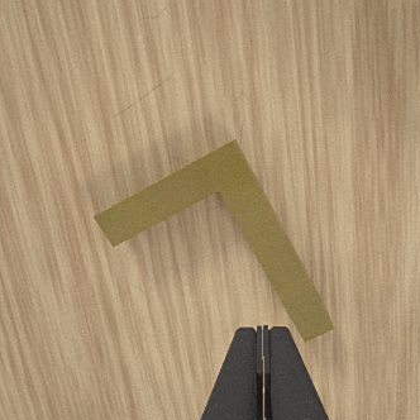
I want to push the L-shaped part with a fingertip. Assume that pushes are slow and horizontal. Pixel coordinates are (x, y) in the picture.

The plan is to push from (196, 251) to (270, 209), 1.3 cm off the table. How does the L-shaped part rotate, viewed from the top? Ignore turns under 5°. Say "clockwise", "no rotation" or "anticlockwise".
no rotation

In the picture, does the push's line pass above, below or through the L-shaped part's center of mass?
Through it

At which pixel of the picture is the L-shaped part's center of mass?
(232, 228)
